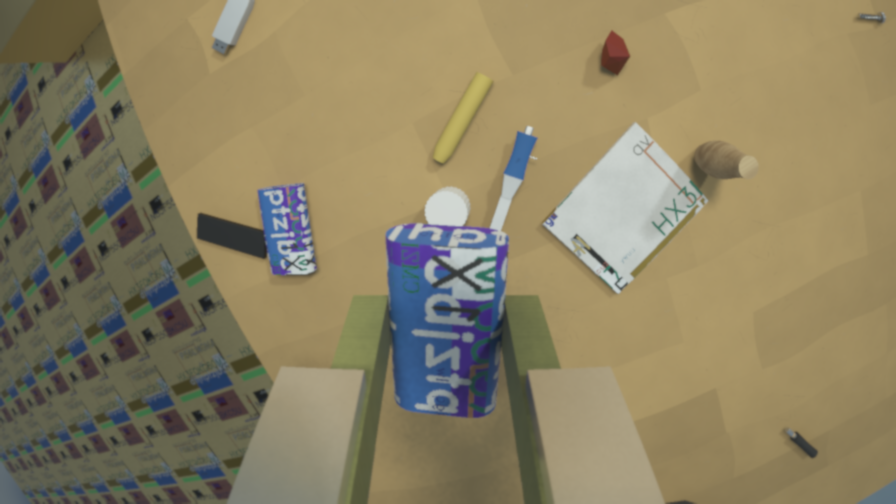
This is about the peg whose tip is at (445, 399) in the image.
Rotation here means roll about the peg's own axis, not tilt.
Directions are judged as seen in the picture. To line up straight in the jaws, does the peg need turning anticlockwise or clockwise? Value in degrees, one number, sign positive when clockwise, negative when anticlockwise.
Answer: -9
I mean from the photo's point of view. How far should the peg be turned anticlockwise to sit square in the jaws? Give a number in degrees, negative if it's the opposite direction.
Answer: 9
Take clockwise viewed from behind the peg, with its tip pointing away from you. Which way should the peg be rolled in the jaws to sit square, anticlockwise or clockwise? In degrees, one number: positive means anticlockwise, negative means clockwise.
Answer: 9
